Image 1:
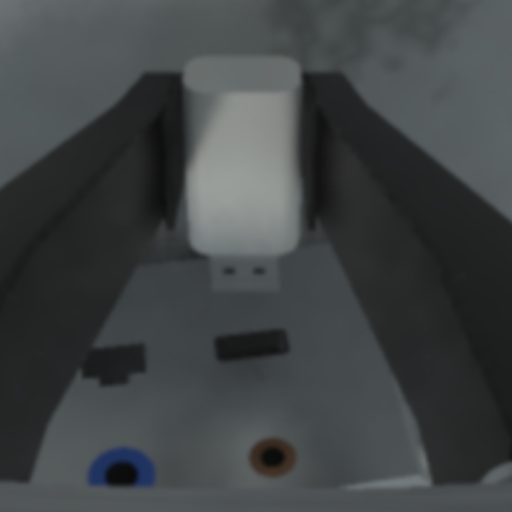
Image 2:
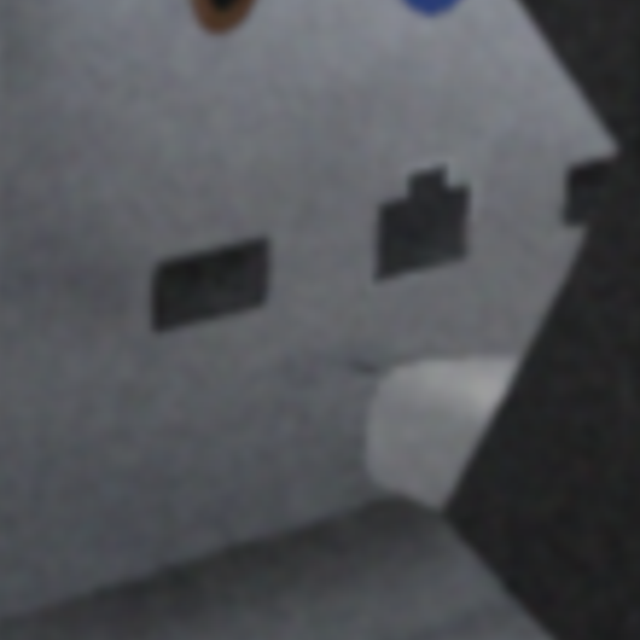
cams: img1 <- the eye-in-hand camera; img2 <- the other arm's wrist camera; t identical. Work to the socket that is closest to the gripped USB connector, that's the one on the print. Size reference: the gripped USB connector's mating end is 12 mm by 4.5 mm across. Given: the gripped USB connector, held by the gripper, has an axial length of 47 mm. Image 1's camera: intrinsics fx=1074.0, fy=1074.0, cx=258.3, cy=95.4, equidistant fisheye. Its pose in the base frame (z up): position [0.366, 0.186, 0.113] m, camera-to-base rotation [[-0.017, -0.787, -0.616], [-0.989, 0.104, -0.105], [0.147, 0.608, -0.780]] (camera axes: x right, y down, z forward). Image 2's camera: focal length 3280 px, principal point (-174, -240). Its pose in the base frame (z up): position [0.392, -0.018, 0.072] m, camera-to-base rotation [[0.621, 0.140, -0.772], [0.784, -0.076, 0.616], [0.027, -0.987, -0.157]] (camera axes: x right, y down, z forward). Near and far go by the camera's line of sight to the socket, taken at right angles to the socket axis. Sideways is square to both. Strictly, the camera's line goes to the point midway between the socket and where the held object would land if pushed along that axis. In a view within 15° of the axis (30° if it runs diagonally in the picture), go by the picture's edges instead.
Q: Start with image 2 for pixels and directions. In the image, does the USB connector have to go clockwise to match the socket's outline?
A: No.
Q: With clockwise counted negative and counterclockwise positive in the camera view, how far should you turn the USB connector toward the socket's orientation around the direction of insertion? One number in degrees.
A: +8°
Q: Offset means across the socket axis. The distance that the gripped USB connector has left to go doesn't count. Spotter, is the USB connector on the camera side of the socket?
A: No
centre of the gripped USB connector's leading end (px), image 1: (244, 283)
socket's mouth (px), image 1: (251, 345)
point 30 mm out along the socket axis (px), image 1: (247, 233)
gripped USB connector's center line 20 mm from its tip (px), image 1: (243, 203)
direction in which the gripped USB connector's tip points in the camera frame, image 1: [0.00, 0.79, 0.62]
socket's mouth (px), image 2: (211, 284)
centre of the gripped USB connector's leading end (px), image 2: (331, 373)
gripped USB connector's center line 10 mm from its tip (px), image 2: (424, 410)
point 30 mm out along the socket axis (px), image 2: (492, 387)
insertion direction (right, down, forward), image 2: [-0.62, -0.14, 0.77]
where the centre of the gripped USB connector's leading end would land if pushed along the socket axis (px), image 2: (212, 328)
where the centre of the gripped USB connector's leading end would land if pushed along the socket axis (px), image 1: (246, 329)
